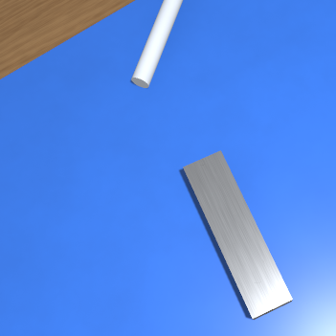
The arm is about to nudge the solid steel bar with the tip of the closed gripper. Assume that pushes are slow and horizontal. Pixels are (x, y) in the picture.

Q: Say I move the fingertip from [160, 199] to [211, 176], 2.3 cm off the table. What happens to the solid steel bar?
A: It slides, and turns clockwise by about 15° (seen from above).
